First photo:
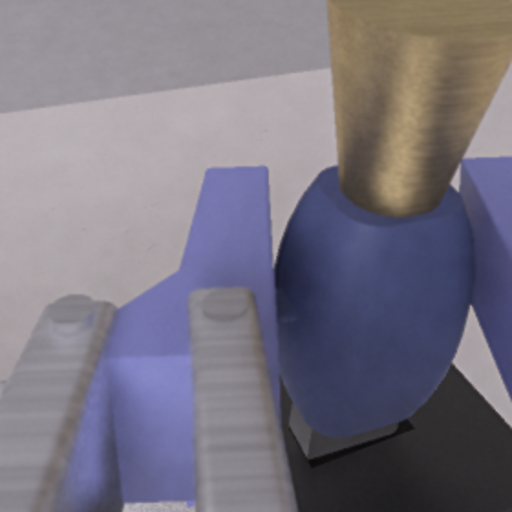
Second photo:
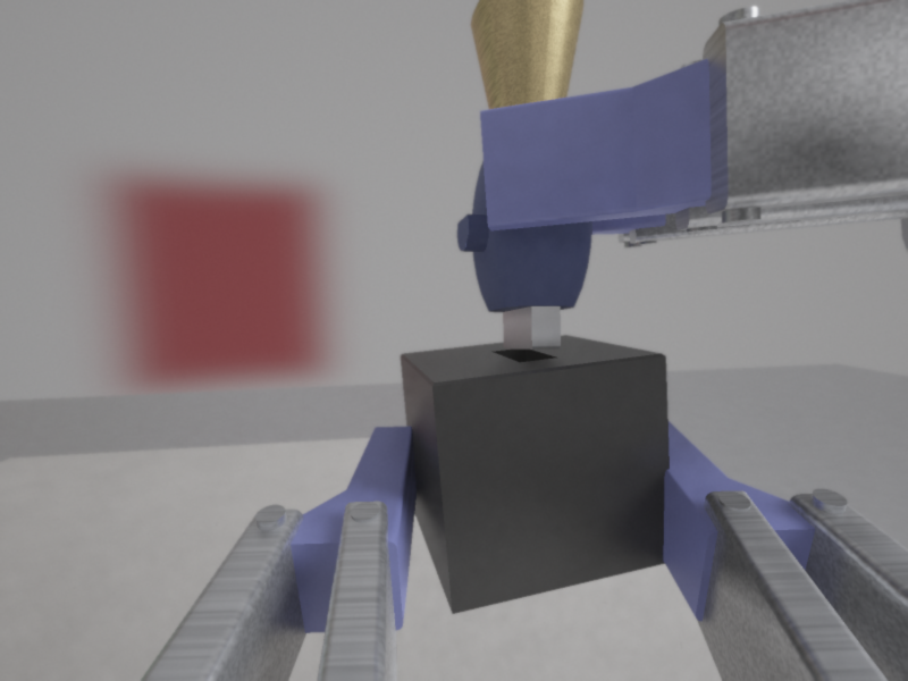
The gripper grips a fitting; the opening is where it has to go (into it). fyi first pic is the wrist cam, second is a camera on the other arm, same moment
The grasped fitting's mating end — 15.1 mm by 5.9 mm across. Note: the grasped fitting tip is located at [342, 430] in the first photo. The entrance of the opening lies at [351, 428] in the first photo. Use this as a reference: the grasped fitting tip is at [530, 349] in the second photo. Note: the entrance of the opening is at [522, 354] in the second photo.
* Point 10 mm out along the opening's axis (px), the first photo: [351, 374]
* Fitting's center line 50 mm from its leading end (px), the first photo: [401, 133]
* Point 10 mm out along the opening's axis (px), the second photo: [519, 305]
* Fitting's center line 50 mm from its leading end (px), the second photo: [526, 103]
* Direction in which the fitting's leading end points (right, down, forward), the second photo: [0.01, 1.00, -0.02]
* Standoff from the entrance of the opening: 1 mm
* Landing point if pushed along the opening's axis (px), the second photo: [530, 355]
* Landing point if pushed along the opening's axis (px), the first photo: [342, 437]

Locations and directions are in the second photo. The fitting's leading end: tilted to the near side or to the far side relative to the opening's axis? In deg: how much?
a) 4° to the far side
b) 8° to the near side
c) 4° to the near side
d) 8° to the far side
b

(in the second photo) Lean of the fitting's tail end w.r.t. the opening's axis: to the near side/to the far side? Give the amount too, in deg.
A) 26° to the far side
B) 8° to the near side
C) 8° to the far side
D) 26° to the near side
C

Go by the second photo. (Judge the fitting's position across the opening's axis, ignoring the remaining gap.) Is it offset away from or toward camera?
Toward

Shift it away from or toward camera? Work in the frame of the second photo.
Away

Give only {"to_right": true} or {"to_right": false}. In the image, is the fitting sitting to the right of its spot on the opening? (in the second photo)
{"to_right": true}

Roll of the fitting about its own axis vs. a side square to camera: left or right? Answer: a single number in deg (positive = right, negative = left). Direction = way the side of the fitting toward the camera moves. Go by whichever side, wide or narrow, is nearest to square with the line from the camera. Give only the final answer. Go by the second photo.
+24

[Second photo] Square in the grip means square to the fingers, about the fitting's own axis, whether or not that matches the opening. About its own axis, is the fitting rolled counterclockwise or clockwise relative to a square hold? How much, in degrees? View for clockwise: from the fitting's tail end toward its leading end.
Counterclockwise, 23°

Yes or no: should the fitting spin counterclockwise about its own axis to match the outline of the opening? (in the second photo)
No

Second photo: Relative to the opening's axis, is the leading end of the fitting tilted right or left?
Left

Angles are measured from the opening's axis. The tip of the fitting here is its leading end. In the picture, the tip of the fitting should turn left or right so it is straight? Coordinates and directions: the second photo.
right

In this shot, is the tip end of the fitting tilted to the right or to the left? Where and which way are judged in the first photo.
It's tilted to the left.

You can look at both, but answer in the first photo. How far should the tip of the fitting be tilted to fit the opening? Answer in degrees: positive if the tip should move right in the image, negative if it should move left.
+9°
